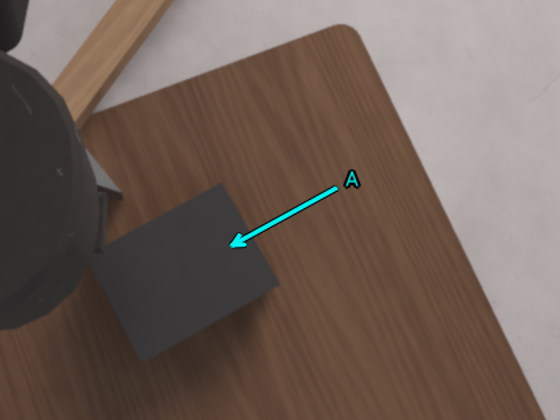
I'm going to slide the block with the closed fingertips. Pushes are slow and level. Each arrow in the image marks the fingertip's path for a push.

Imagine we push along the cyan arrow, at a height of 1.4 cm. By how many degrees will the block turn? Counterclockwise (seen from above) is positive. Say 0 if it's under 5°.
0
